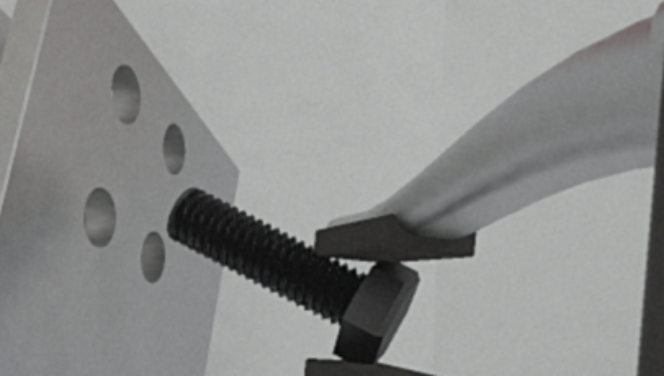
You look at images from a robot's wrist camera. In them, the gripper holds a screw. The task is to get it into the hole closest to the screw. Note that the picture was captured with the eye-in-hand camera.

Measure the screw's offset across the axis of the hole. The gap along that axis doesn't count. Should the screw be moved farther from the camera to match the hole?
No
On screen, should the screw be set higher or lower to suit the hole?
lower
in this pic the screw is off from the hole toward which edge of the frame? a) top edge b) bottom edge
a
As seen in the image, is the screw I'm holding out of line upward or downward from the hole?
upward
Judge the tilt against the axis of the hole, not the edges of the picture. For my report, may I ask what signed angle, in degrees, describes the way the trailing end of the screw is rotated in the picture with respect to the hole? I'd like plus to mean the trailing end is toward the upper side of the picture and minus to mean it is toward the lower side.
-23°
